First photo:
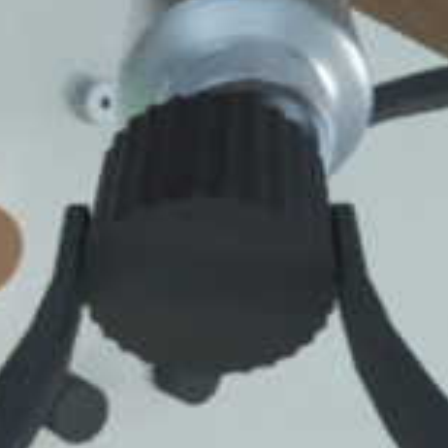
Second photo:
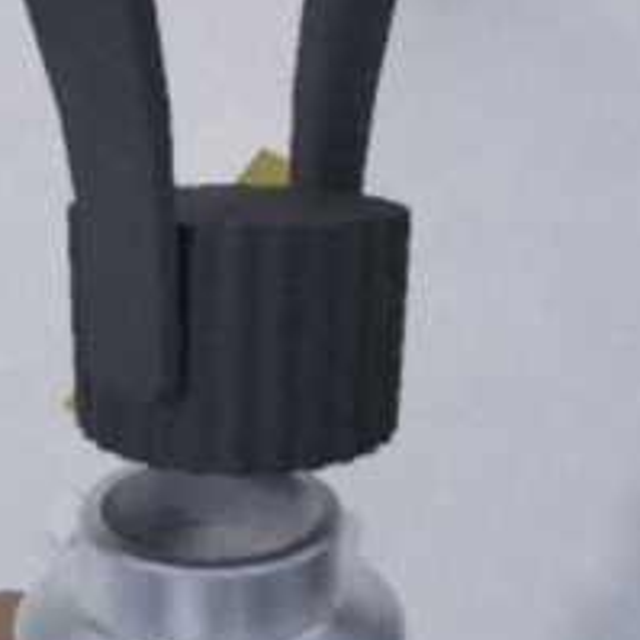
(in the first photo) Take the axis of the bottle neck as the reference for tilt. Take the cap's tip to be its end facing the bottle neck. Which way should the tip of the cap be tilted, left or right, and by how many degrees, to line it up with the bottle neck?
Left, 2 degrees

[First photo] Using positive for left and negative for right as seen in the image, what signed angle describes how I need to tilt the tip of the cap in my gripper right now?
2°

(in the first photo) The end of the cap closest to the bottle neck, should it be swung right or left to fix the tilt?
It should be swung left.

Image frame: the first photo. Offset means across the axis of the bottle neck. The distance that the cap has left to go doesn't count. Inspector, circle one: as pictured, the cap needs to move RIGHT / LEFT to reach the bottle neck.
Right
